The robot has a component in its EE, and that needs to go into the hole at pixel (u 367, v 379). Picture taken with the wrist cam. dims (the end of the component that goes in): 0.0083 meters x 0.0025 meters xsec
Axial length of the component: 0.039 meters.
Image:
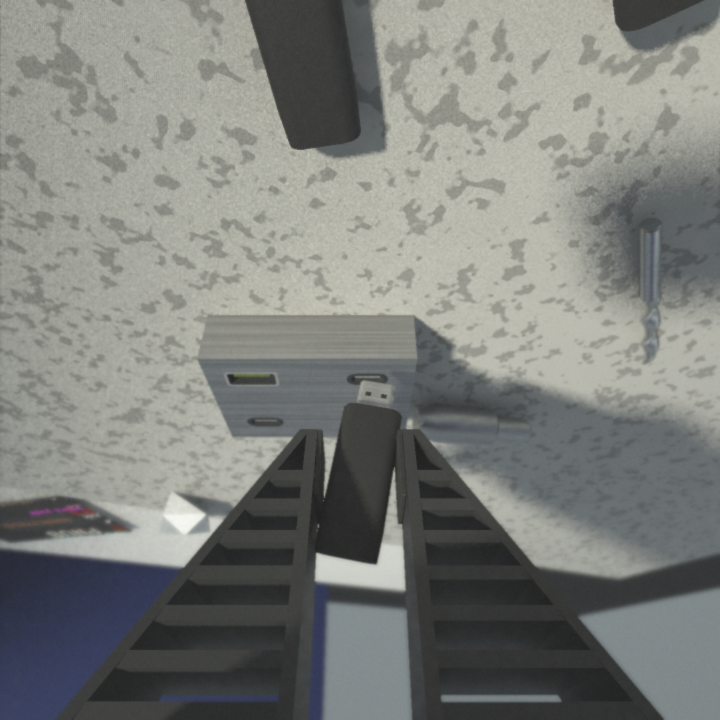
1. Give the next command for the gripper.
Tilt the component's rear end 11 degrees right and 8 degrees closer to the camera, pivoting on its tip. Shift the component 2.7 mm left and 10.9 mm farther from the camera. Then slide it straight in.

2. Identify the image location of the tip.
(378, 384)

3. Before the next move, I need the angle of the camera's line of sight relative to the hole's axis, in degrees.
56 degrees

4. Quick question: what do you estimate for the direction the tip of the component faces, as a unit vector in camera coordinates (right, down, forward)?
[0.18, -0.87, 0.46]

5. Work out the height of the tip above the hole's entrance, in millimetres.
8.9 mm

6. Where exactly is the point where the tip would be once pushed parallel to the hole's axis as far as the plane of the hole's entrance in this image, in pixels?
(377, 354)

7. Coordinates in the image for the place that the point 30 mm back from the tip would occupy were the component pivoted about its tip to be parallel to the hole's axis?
(381, 509)
